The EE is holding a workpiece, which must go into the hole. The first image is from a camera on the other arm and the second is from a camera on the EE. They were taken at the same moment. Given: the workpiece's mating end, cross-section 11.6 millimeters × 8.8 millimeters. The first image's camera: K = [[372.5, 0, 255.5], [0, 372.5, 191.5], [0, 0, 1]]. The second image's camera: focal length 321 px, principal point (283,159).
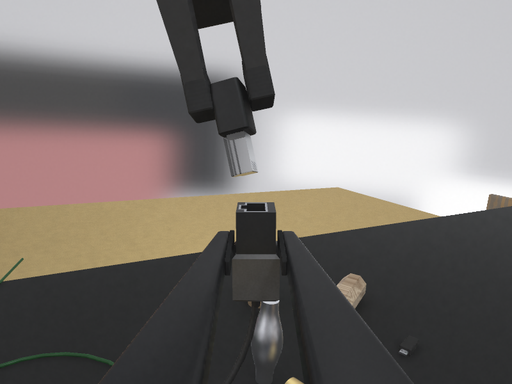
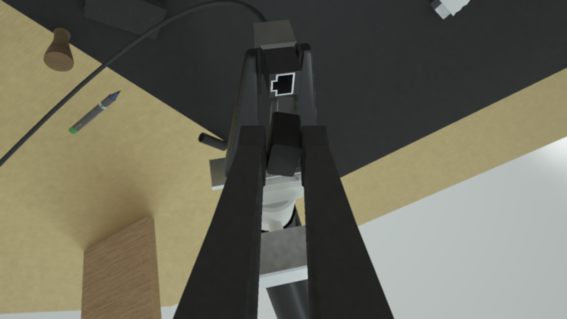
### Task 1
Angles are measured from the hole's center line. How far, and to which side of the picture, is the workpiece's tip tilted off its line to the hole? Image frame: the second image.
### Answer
9° to the right
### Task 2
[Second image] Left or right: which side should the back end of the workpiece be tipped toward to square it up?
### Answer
Right
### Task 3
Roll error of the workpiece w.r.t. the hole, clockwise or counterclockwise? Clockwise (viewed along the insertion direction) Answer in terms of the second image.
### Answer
Clockwise
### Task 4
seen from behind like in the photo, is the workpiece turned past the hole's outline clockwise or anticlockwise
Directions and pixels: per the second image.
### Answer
clockwise
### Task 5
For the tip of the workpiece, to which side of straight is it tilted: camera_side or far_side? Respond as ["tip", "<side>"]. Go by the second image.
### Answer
["tip", "far_side"]
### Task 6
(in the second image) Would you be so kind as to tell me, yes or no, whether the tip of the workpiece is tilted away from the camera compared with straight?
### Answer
Yes
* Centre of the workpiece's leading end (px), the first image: (247,173)
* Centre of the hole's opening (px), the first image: (256,207)
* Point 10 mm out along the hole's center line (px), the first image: (256,181)
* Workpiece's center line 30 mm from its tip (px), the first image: (230,95)
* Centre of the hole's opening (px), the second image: (284,84)
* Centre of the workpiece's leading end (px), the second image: (283,106)
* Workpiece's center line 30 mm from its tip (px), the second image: (283,154)
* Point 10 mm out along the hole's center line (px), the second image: (289,100)
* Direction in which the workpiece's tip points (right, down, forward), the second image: [0.00, -0.71, 0.71]
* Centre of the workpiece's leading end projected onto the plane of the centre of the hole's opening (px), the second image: (277,85)
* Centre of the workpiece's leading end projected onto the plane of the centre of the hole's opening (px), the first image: (247,207)
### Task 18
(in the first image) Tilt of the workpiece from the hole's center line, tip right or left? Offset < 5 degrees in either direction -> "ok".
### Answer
Right
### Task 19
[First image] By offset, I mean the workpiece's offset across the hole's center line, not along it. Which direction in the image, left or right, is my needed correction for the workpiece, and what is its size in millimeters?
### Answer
Right, 3.3 mm
